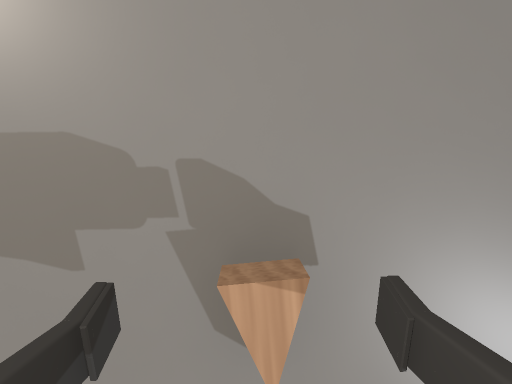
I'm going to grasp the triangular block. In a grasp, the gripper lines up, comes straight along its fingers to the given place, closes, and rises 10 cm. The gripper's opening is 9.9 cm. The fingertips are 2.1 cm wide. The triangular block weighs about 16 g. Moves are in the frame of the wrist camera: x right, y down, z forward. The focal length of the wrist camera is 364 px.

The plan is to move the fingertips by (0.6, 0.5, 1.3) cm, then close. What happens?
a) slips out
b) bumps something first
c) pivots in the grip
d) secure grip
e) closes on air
d
